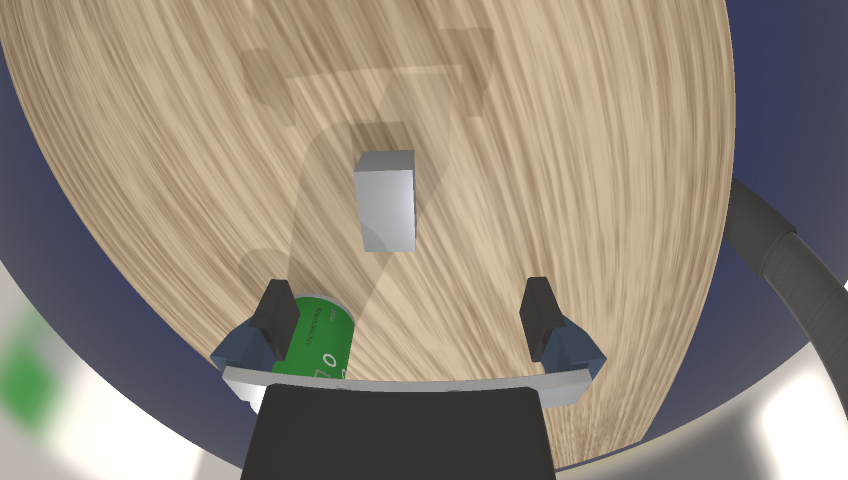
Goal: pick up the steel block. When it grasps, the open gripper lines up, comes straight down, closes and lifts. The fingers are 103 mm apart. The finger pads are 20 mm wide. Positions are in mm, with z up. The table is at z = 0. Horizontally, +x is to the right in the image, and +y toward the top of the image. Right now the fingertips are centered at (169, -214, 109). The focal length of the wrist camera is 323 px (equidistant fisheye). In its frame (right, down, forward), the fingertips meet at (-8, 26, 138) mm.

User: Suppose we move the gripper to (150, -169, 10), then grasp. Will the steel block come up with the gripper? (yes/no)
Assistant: no

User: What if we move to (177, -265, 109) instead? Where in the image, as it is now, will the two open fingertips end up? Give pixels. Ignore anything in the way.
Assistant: (333, 361) and (517, 359)

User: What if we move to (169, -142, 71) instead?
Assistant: (289, 119) and (526, 111)

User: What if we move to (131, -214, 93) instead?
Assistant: (240, 272) and (437, 273)

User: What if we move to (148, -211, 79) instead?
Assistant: (275, 252) and (470, 250)
